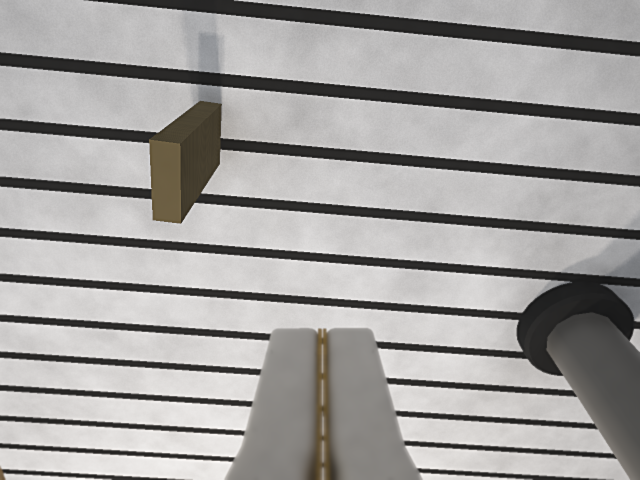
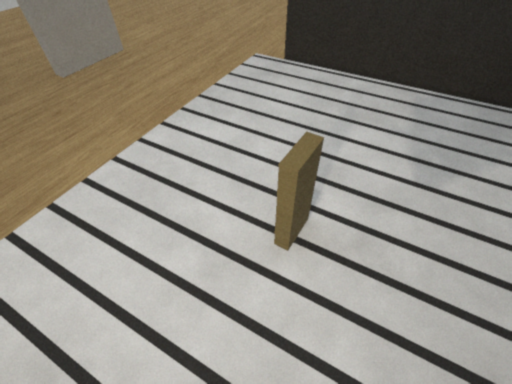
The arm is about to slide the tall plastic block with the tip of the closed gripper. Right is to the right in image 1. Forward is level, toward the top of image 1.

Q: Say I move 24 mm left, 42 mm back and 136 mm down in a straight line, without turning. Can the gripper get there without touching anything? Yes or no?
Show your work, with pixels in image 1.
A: Path of the gripper's tip: (322, 363) to (275, 238)
Height above the table: 237 mm to 100 mm
Nothing is in the way.
Answer: Yes
